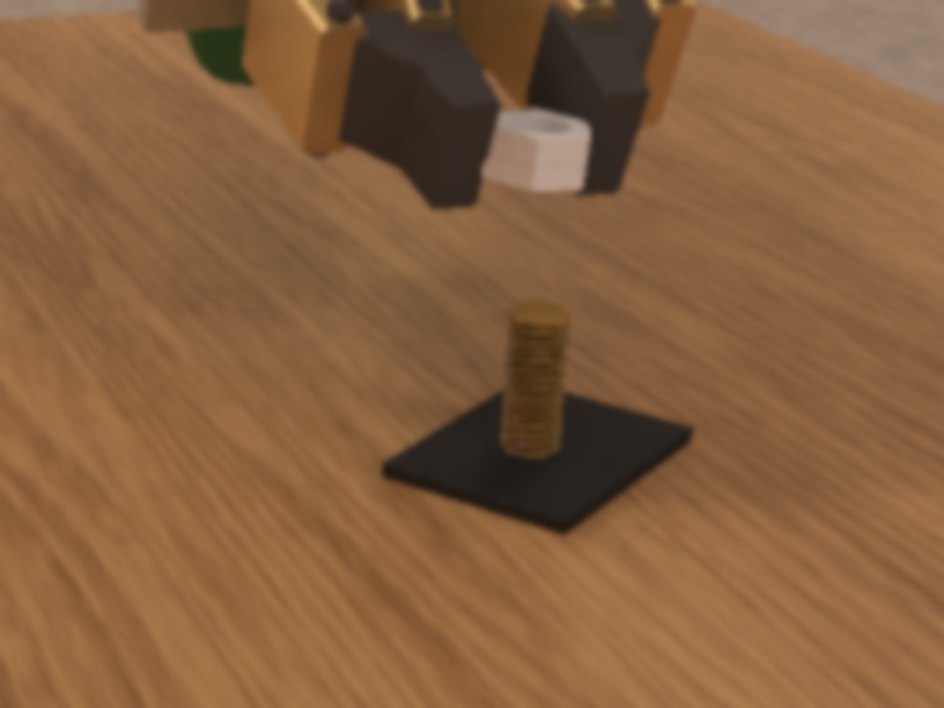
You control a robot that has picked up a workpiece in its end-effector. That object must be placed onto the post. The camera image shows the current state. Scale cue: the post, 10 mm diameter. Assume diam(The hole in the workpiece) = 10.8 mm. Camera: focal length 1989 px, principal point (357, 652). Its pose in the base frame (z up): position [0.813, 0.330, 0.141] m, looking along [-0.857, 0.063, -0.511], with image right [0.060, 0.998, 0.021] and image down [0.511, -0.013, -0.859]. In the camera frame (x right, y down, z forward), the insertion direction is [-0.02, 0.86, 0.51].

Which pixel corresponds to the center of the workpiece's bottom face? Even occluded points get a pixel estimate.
(531, 176)
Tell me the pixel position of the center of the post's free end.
(539, 310)
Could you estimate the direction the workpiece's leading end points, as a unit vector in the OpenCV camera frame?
[-0.10, 0.87, 0.49]
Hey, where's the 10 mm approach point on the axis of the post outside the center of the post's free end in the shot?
(543, 249)
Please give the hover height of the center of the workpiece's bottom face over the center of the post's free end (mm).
17.0 mm
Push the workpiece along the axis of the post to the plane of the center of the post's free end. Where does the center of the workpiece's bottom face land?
(525, 277)
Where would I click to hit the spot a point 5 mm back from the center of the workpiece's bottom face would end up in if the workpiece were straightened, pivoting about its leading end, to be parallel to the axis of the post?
(533, 146)
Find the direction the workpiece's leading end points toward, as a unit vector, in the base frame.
[0.02, -0.08, -1.00]
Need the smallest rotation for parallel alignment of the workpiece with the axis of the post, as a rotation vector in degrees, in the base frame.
[4, 1, 0]
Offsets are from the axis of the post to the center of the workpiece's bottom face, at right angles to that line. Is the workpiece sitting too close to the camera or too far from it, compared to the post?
Too far
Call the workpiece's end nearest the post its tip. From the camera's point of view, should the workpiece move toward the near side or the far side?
Toward the near side.
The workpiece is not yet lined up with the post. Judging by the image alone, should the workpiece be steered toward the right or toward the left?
Toward the right
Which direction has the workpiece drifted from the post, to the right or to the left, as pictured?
It has drifted to the left.
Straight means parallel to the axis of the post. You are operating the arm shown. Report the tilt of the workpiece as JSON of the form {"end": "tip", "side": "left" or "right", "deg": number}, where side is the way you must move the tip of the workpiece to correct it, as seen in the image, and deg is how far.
{"end": "tip", "side": "right", "deg": 4.1}
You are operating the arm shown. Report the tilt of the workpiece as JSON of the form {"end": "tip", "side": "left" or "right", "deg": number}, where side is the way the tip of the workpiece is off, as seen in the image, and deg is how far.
{"end": "tip", "side": "left", "deg": 4.1}
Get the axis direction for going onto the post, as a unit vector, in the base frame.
[0.00, 0.00, -1.00]
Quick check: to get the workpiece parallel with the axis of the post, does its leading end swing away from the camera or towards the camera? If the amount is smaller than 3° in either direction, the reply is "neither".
neither
